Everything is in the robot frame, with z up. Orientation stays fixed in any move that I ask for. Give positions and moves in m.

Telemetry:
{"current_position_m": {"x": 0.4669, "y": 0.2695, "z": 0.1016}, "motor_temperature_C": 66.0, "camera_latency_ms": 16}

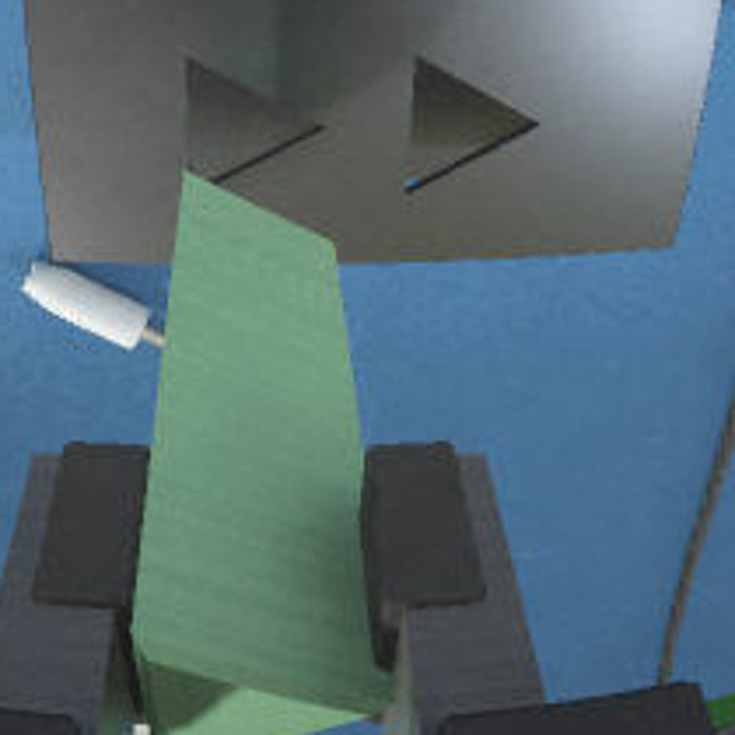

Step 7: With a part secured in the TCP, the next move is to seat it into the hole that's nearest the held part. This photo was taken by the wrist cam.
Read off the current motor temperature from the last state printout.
66.0 C
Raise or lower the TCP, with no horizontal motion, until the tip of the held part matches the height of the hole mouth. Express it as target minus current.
{"x": 0.0000, "y": 0.0000, "z": -0.0160}
